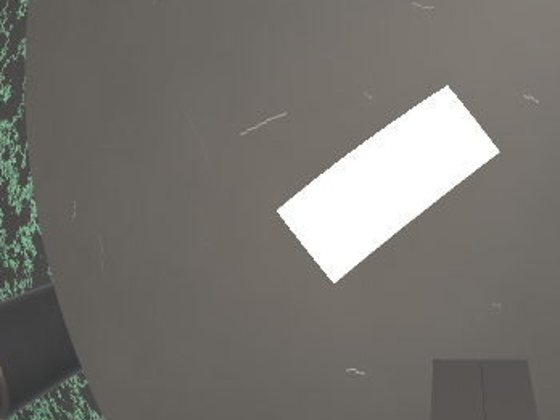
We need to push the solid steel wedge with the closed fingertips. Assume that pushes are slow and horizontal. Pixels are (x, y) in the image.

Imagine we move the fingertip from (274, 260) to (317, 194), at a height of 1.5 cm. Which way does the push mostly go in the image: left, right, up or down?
up

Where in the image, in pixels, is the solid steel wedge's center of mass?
(373, 194)

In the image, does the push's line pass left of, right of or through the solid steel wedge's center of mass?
Left of it

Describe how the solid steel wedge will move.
It slides, and turns clockwise by about 15° (seen from above).
